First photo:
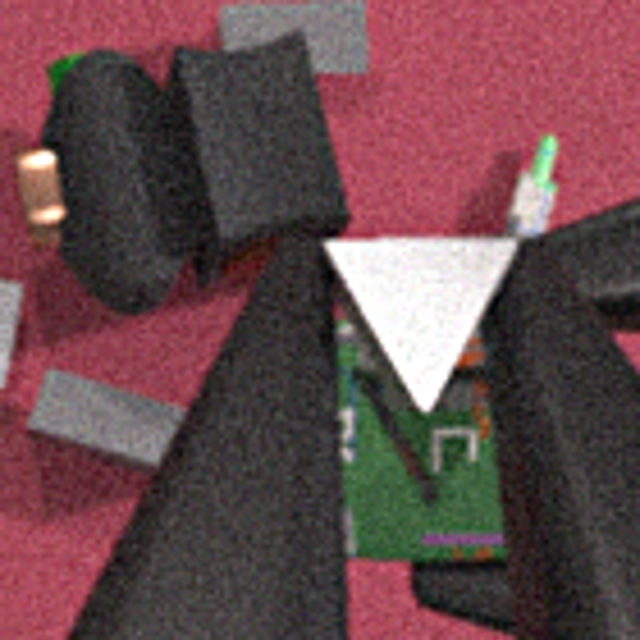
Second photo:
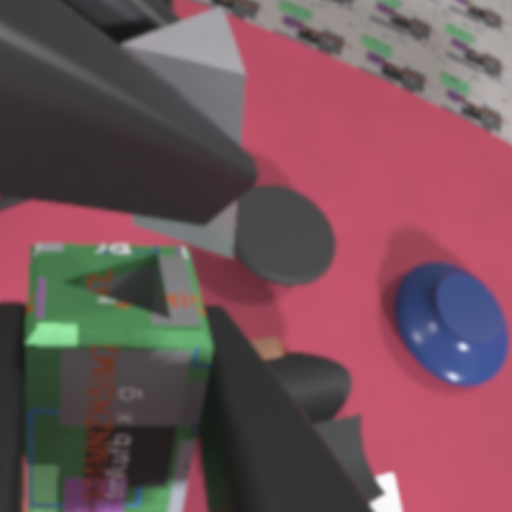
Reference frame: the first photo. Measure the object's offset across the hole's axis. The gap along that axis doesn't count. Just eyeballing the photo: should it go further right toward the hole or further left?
It should go further right.
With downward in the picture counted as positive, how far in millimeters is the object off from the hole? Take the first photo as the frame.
-11 mm
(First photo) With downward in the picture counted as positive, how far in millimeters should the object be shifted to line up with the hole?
+11 mm
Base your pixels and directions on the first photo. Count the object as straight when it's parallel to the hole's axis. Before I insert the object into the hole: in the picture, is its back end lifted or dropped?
Dropped
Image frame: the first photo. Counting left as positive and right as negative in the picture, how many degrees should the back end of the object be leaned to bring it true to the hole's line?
15°
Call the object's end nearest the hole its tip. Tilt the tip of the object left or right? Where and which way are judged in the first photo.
Right
